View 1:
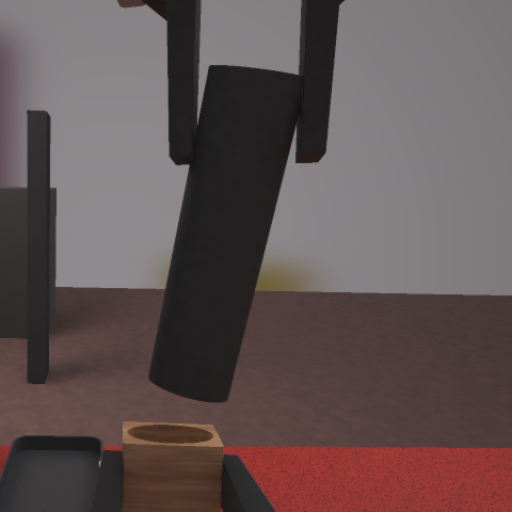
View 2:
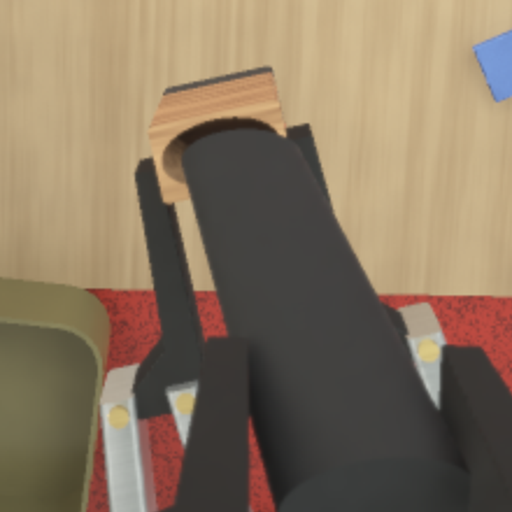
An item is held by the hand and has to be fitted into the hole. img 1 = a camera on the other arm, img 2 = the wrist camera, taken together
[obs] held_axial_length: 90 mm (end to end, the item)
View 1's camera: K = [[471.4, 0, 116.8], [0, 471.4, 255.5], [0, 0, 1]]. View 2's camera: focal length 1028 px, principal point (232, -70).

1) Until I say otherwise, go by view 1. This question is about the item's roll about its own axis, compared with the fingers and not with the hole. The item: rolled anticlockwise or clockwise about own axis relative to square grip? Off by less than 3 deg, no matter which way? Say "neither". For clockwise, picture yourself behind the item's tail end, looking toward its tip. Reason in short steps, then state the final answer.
Across its tip, its midline runs from (149, 375) to (227, 398)
Square in the fingers, that would run from (148, 376) to (227, 398)
So it's rolled about 1° clockwise
Answer: neither
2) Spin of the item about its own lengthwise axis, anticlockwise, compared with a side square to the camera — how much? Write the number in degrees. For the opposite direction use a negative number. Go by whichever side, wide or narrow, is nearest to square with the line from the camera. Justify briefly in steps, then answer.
Across its tip, its midline runs from (149, 375) to (227, 398)
Square to the camera, that would run from (148, 376) to (227, 397)
So it's rolled about 2° clockwise
Answer: -2
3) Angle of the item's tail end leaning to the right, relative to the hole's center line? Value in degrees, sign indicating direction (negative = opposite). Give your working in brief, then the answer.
Tip at (187, 386)
50 mm back along its center line: (223, 226)
If it were straight, that would be at (193, 221)
The difference has a component of 28.3 px to the right
At about 3.54 px/mm, that's 28.3 / 3.54 = 8.0 mm
Its tail end leans asin(8.0 / 50) = 9° that way, so its tip points to the left
Answer: 9
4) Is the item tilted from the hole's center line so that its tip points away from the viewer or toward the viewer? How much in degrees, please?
Away, 13 deg
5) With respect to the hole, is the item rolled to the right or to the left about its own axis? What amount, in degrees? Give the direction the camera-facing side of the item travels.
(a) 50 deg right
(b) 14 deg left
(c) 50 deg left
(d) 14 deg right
b
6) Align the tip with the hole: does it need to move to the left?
Yes
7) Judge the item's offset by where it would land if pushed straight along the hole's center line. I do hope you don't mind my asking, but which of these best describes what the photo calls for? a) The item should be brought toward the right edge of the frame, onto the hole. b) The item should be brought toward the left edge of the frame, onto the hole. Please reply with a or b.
b
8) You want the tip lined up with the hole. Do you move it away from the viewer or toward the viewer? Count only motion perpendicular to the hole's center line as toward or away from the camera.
Toward
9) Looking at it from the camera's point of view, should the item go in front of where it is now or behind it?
front
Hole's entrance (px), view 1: (170, 433)
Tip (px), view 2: (241, 159)
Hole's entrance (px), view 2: (221, 152)
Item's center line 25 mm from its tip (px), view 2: (267, 222)
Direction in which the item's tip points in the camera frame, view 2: [-0.17, -0.23, 0.96]
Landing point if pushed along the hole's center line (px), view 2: (241, 142)
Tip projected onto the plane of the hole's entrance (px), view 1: (185, 432)
